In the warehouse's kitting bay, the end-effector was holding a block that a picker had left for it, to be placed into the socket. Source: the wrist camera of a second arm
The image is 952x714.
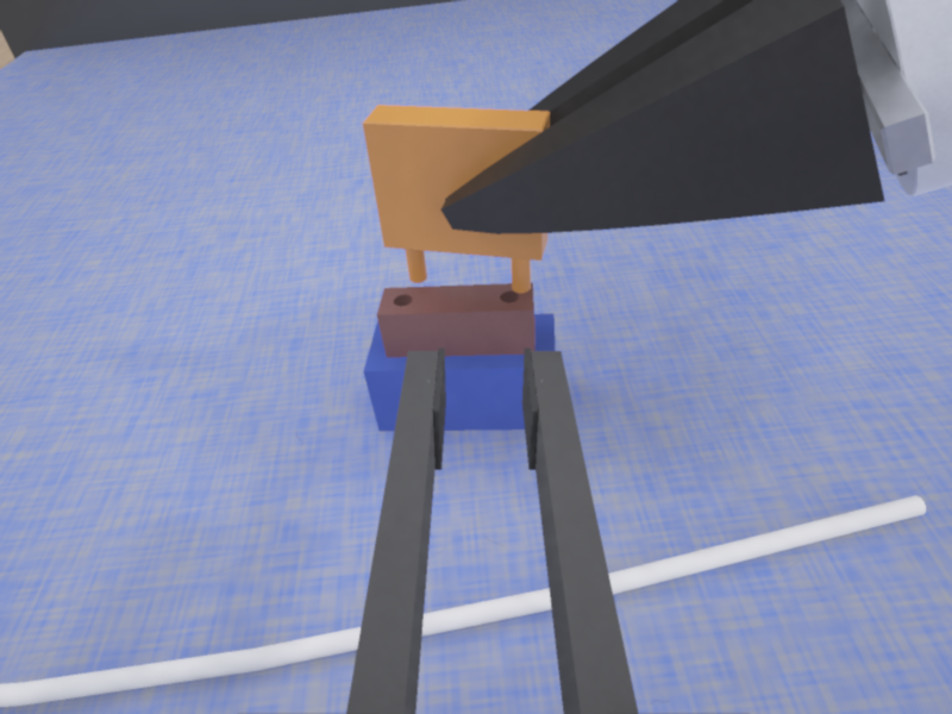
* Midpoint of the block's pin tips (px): (469, 284)
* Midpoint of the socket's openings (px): (455, 298)
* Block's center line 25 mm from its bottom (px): (463, 209)
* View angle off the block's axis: 53.9 deg
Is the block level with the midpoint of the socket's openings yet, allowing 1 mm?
Yes
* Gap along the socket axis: 0.8 mm
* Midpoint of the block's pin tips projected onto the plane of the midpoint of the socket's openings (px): (469, 286)
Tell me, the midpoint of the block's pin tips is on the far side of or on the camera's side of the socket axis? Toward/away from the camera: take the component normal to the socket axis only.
Far side
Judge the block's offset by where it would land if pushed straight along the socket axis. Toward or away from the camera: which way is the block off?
Away from the camera
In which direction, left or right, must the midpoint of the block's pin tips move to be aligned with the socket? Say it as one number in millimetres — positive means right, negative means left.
-4.3
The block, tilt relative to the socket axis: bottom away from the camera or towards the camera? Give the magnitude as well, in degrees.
1.6 deg away
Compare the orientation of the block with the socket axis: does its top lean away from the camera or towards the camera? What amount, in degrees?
1.6 deg towards
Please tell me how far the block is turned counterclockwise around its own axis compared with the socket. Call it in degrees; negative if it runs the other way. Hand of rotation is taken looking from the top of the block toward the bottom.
-9.7
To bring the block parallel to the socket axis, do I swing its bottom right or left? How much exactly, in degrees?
1.6 deg right
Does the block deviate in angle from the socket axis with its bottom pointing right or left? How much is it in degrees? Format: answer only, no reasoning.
1.6 deg left
